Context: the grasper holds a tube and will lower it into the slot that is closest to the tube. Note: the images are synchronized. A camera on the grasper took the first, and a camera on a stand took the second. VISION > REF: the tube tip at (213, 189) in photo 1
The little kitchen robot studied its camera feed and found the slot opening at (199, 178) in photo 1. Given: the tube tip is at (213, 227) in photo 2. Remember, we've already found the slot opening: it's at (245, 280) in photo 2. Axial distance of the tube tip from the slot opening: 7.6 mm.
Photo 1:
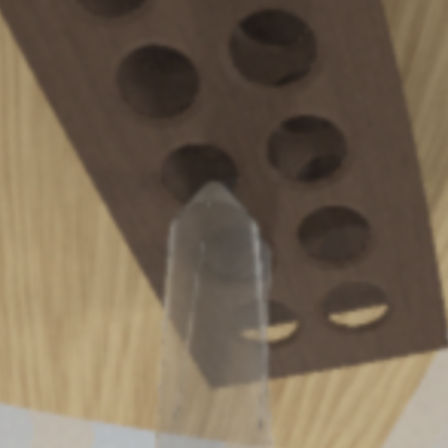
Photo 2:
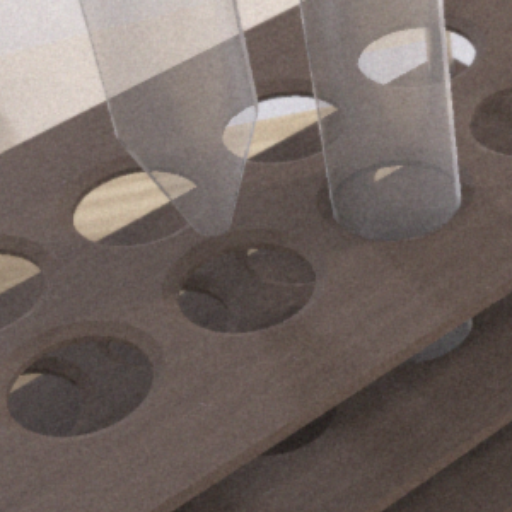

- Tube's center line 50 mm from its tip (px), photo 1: (213, 340)
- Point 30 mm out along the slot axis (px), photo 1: (185, 254)
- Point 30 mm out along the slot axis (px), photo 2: (208, 109)
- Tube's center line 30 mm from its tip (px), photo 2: (168, 39)
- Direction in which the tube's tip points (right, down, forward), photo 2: [0.10, 0.77, 0.64]
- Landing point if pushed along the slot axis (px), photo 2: (222, 267)
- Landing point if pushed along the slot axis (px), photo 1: (216, 172)
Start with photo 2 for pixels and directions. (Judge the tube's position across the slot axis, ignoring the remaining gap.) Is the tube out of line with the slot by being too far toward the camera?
No
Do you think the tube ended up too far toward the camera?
No
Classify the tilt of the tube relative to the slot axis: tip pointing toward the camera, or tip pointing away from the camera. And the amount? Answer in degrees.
Toward, 5°
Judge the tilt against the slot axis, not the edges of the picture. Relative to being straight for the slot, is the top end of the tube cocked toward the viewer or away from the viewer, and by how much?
Away from the viewer, 5°
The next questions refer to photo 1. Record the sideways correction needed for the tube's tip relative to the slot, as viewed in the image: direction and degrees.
Right, 5°
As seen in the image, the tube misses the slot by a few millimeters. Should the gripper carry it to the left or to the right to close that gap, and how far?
To the left, 4.2 mm
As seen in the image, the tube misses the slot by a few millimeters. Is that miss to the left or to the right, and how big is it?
To the right, 4.2 mm
